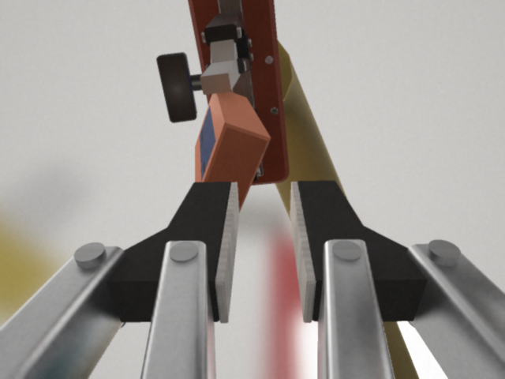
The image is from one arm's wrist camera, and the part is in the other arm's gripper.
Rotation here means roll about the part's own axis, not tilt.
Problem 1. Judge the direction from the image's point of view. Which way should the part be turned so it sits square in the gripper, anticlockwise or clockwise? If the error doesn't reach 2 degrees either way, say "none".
Anticlockwise
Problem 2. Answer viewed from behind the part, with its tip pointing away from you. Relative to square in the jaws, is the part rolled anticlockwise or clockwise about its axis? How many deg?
Anticlockwise, 29 degrees
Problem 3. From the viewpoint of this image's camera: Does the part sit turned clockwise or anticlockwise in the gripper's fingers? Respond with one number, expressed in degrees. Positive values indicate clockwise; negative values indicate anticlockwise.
29
